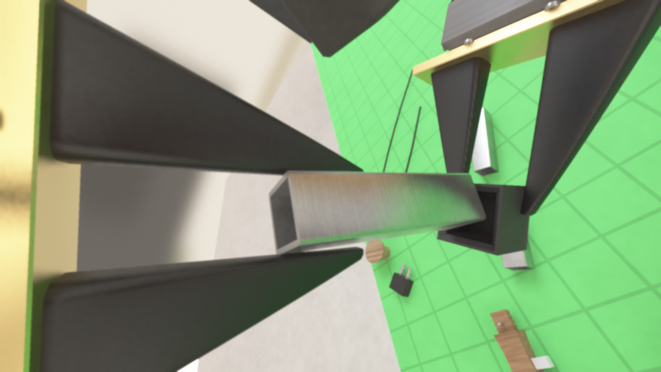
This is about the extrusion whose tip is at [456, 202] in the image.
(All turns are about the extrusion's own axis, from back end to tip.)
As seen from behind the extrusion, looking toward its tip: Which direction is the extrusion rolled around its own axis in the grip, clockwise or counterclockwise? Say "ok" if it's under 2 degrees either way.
Counterclockwise
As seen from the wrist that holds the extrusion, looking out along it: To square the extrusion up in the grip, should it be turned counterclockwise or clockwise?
Clockwise
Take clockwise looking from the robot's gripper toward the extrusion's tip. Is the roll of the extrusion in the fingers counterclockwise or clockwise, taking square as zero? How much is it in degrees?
Counterclockwise, 20 degrees
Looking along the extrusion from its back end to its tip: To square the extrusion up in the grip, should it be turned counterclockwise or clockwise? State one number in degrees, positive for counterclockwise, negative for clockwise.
-20
